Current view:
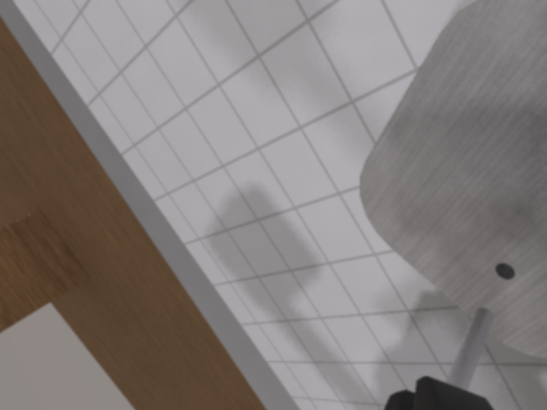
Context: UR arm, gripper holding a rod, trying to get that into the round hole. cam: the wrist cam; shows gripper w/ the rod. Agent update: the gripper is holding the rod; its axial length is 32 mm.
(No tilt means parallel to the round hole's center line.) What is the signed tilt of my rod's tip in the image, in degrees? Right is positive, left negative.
-4°

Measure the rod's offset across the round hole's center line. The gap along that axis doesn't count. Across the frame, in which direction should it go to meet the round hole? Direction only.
left

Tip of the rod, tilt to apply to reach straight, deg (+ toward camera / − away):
7°
